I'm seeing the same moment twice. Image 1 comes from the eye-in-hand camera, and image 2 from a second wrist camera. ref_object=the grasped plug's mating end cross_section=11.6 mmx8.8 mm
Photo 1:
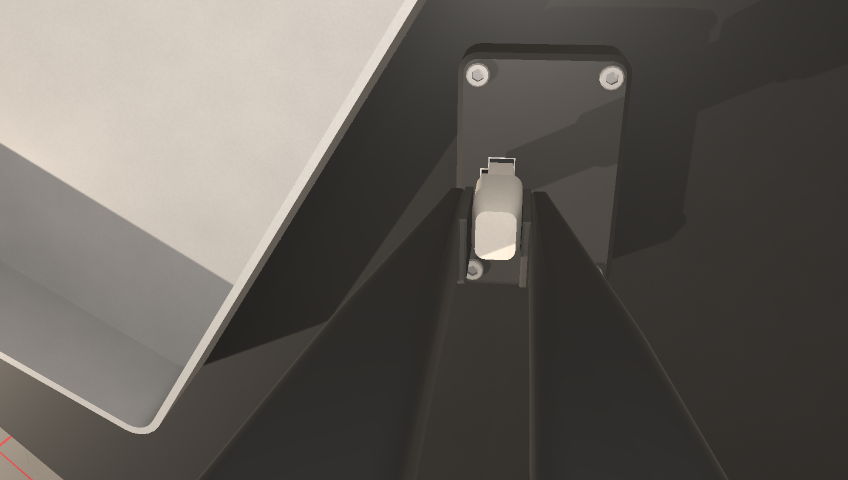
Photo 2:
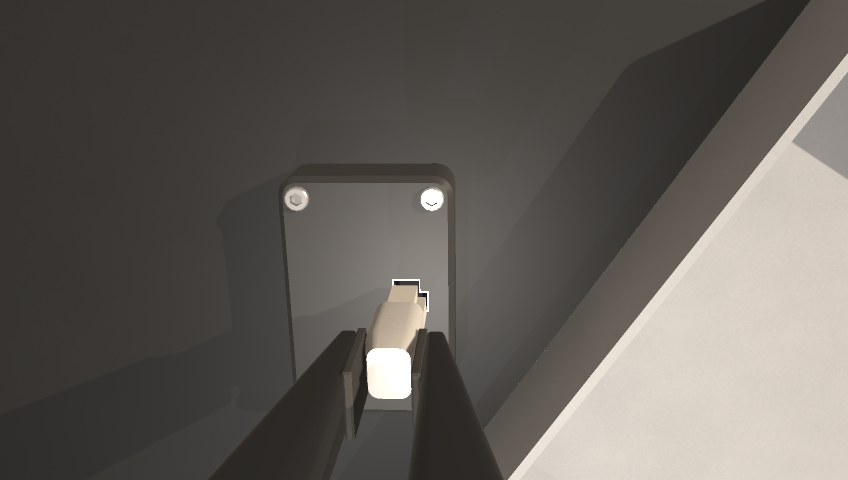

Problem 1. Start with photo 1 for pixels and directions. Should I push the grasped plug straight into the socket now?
Yes. It's lined up and straight, so push it straight in.
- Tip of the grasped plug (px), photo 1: [500, 182]
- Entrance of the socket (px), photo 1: [501, 178]
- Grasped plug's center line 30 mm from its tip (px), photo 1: [496, 223]
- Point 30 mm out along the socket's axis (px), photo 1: [497, 218]
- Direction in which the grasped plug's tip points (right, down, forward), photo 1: [0.13, -0.40, 0.91]
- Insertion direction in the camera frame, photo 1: [0.13, -0.40, 0.91]
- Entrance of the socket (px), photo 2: [406, 301]
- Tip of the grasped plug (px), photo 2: [405, 305]
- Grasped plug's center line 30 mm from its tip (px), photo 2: [393, 357]
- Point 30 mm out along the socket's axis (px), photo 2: [394, 351]
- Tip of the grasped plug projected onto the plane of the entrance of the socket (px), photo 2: [406, 300]
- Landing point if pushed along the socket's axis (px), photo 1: [500, 178]
